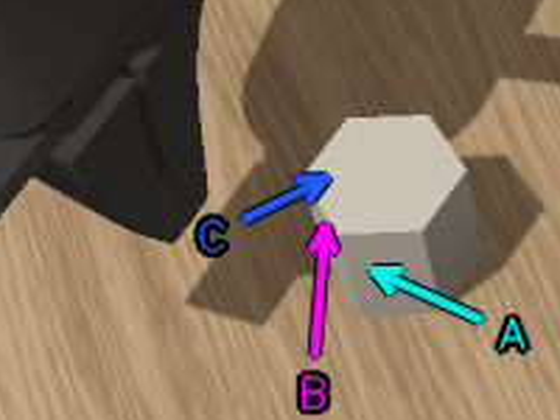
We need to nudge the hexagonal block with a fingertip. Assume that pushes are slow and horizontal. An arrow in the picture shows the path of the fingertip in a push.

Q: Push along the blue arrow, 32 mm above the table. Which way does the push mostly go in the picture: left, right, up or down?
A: right

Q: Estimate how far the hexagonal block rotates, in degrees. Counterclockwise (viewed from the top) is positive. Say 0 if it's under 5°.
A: -8
